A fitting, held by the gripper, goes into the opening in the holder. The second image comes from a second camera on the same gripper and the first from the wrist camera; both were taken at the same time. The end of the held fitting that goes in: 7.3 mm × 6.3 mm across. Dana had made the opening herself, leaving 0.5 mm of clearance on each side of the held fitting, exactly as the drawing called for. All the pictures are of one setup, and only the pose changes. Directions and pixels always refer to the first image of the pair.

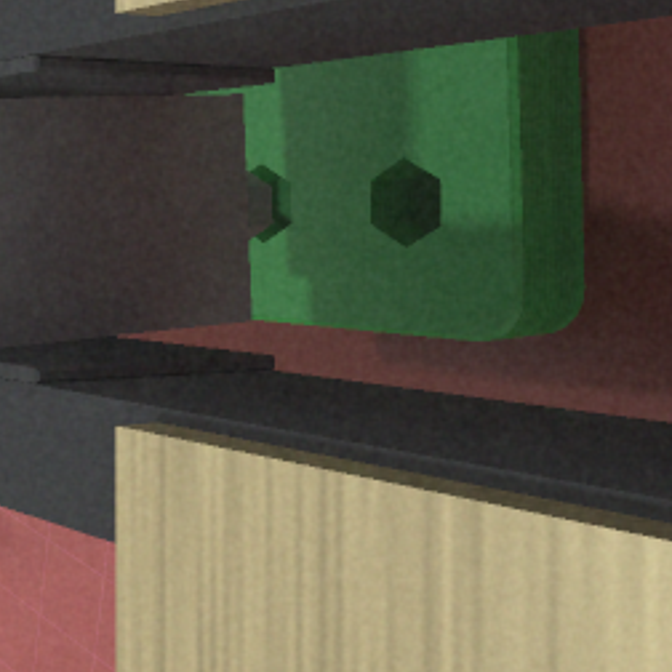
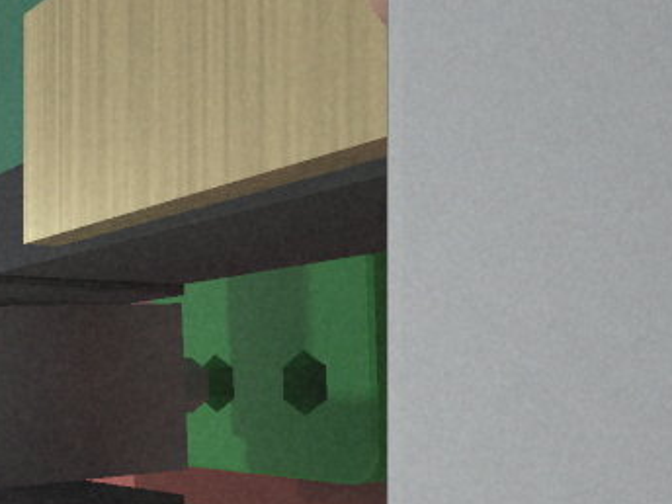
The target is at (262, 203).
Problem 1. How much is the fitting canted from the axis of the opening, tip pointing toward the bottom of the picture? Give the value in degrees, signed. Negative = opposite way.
0
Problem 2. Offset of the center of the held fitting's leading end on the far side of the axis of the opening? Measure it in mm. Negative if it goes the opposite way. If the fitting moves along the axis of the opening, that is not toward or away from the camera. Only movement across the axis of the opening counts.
-7.7

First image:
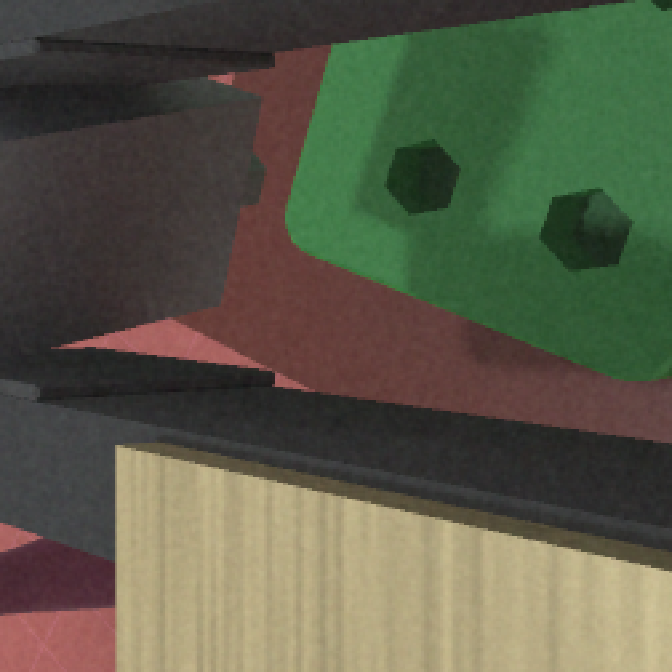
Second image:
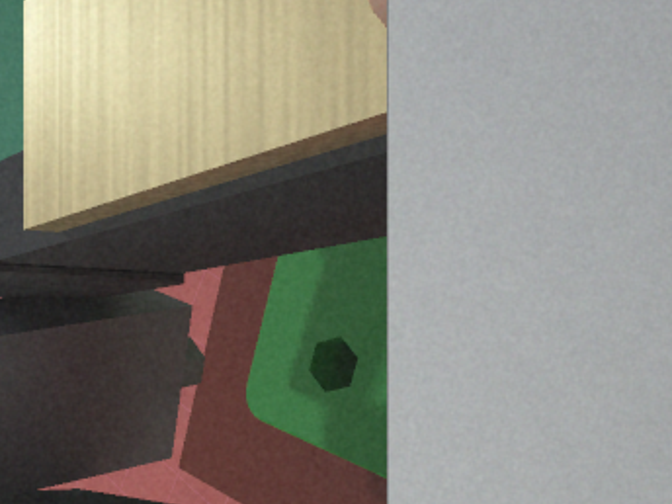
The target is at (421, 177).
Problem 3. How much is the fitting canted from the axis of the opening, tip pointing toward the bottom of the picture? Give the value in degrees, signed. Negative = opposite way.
-7
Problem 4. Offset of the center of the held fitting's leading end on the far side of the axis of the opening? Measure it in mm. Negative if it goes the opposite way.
1.9
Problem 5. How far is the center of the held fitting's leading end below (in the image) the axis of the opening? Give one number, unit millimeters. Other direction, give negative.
-0.8

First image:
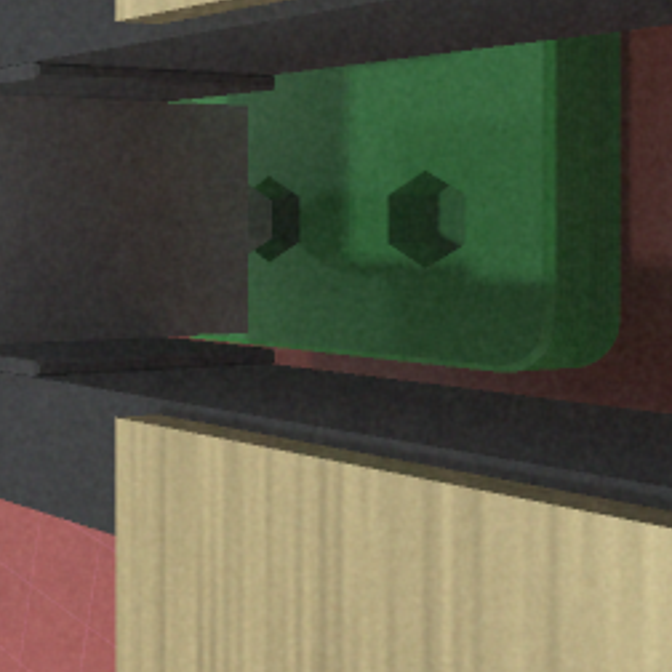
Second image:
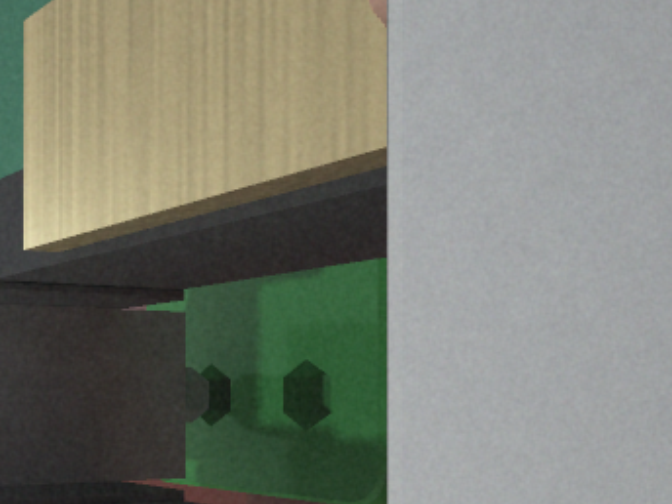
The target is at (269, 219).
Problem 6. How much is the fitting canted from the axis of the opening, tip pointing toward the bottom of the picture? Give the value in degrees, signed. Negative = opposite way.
0
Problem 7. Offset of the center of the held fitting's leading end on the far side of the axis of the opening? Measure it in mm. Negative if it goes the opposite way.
0.0
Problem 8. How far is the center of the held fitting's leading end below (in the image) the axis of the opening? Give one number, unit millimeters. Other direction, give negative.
0.0

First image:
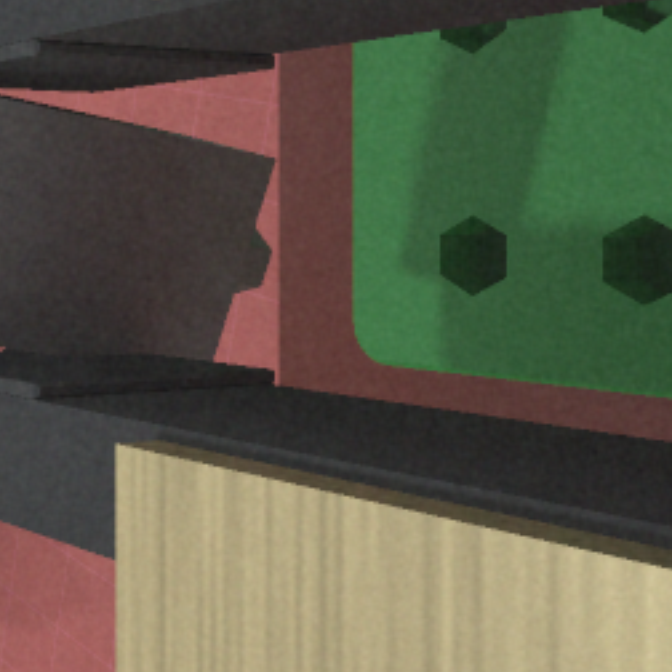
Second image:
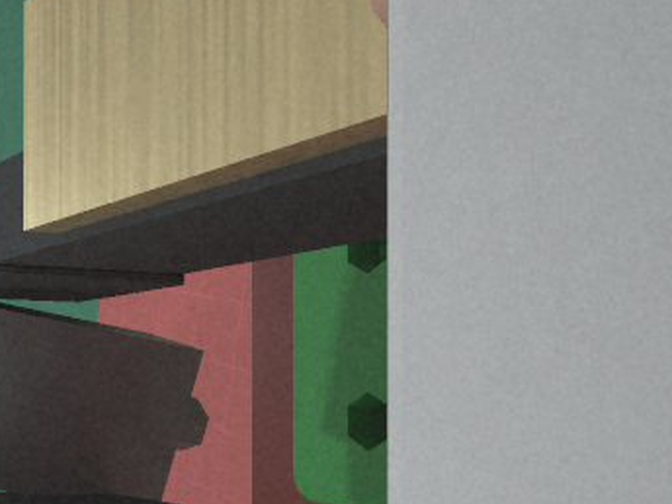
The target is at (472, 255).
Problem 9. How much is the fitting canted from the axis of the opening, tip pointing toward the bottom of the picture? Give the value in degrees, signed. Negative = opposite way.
8
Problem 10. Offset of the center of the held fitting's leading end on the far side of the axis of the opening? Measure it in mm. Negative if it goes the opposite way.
2.2
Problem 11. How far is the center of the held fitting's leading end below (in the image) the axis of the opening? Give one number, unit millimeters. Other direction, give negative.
0.1

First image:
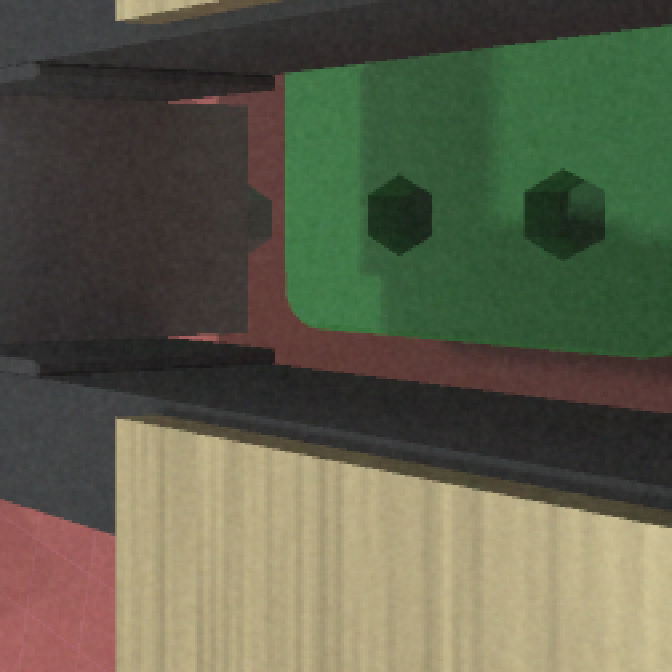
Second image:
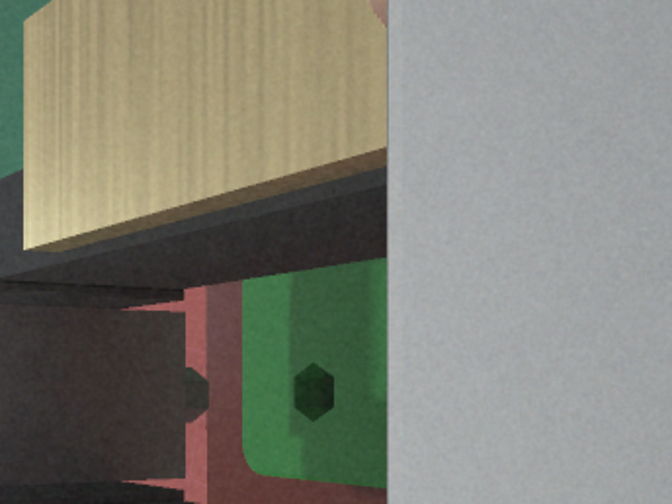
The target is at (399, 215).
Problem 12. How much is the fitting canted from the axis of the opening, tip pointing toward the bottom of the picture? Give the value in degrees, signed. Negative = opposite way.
0
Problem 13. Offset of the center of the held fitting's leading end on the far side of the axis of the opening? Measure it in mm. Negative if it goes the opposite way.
0.0
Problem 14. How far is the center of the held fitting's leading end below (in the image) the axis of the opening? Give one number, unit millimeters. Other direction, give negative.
0.3

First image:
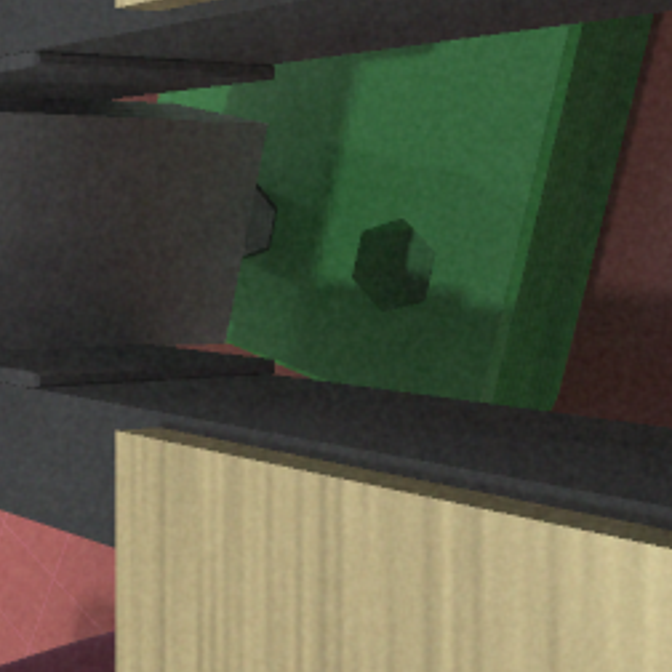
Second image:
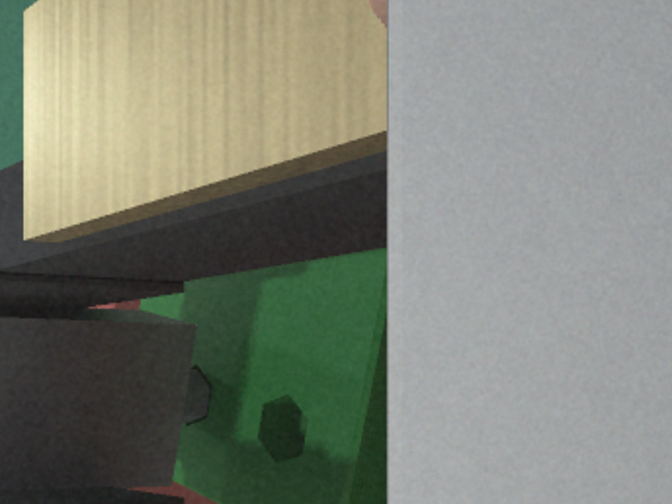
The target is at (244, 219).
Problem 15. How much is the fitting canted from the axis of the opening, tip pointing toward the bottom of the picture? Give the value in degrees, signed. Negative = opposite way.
0
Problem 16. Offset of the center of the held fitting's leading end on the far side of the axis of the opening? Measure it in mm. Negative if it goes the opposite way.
-0.5
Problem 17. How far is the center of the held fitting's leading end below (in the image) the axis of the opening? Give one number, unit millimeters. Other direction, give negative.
0.1
